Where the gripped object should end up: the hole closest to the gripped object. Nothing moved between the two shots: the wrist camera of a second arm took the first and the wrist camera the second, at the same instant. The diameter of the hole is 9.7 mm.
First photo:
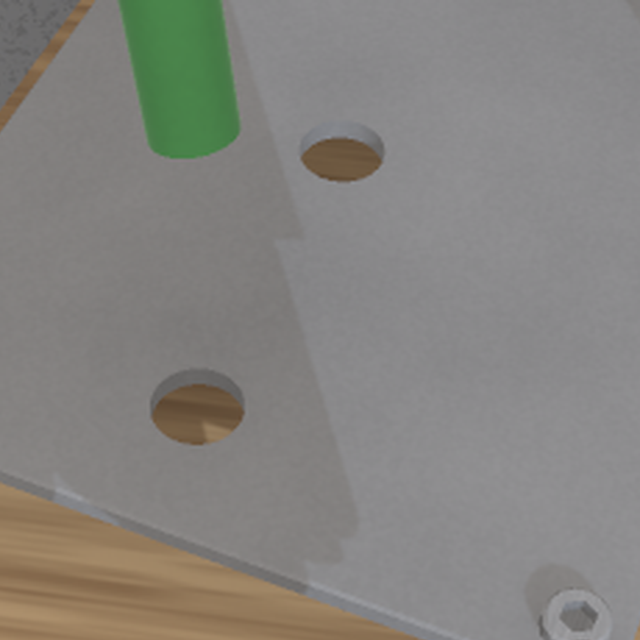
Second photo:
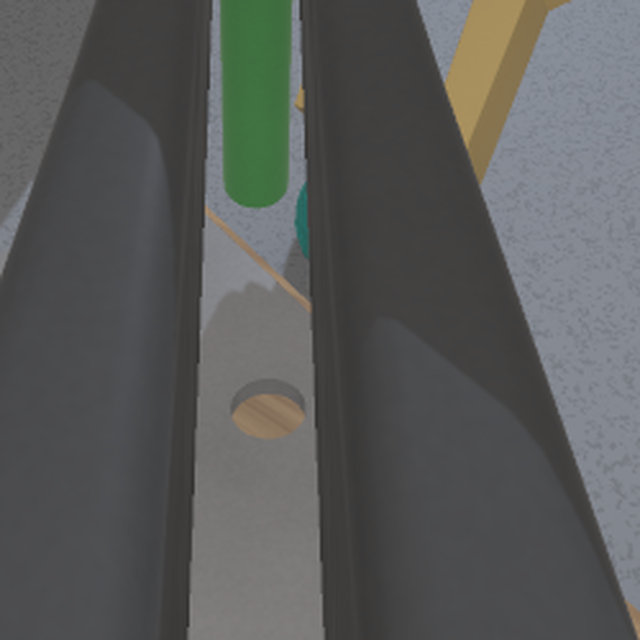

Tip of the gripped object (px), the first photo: [193, 132]
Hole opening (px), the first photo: [197, 406]
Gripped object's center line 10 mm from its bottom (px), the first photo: [172, 13]
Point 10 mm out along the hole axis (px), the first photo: [194, 340]
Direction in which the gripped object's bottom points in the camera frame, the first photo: [0.13, 0.63, 0.76]
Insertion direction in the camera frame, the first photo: [0.00, 0.47, 0.88]
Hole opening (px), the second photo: [268, 407]
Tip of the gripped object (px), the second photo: [256, 181]
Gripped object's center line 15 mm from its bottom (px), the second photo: [256, 91]
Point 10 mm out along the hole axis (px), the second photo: [267, 345]
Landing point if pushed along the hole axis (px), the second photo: [259, 409]
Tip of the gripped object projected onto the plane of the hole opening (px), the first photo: [205, 399]
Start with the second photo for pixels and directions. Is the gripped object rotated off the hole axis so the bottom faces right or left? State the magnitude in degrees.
1 degree left
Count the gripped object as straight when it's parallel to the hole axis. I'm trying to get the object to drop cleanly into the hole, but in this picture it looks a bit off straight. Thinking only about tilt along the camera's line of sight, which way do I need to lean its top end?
Away from the camera
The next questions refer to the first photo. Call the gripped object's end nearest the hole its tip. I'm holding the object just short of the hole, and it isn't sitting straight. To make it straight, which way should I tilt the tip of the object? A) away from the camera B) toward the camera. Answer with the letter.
A
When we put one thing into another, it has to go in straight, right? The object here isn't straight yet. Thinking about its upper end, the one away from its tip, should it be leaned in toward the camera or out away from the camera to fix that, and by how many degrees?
In toward the camera, 12 degrees.
